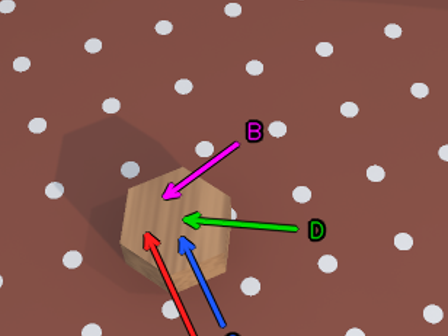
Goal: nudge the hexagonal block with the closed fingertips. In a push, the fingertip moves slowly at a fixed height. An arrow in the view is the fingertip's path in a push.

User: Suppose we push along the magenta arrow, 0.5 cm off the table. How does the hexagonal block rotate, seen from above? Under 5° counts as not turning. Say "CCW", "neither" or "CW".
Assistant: CCW

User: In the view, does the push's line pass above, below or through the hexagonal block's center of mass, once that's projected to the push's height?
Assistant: Above it

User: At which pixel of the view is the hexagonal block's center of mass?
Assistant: (177, 230)
